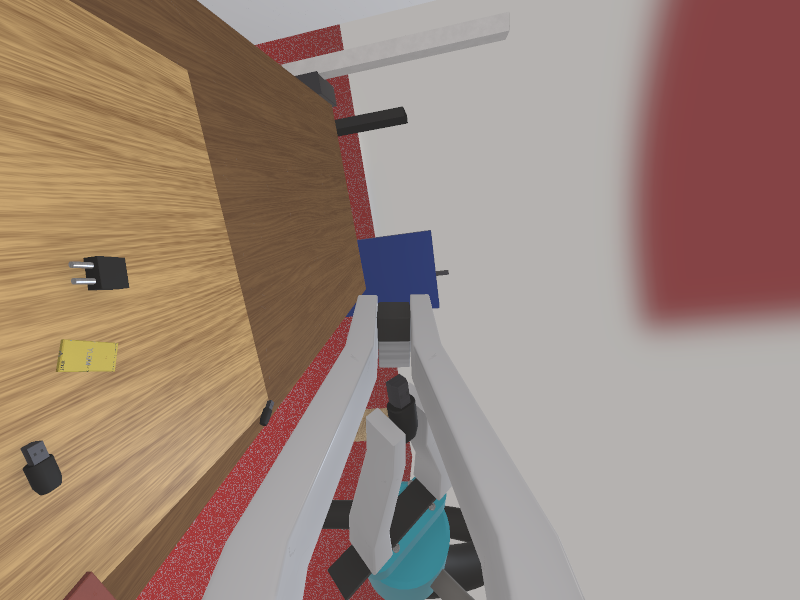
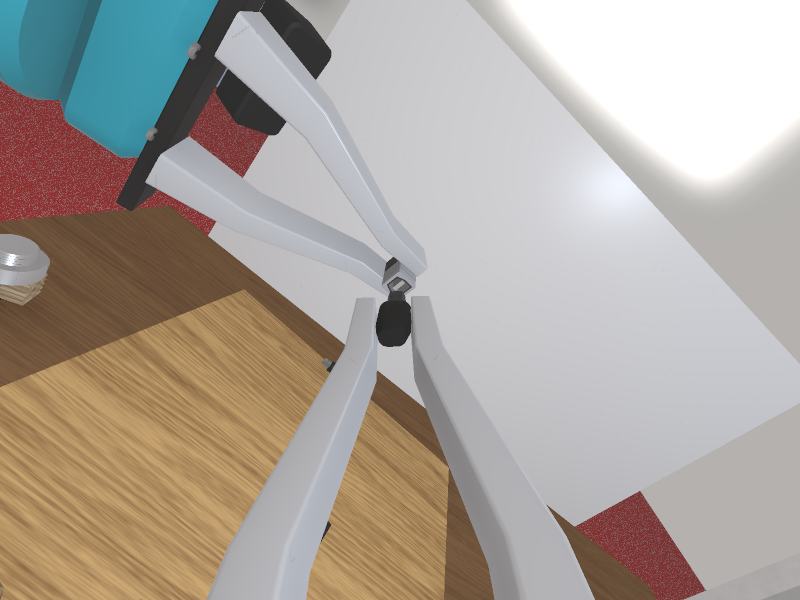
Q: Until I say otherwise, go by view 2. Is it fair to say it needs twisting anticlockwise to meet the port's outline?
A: Yes

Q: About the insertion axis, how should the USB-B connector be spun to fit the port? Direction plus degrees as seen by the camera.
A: CCW 39°

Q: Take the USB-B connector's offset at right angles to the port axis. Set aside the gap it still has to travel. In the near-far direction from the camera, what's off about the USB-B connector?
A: It's too near the camera.

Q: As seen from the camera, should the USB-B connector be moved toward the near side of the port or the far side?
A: far

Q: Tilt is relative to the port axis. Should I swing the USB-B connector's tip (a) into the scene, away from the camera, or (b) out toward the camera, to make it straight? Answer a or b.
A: b

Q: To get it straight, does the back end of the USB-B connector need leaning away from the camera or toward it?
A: Away from the camera

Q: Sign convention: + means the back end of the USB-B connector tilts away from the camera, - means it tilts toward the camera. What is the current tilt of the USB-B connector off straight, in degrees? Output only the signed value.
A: -8
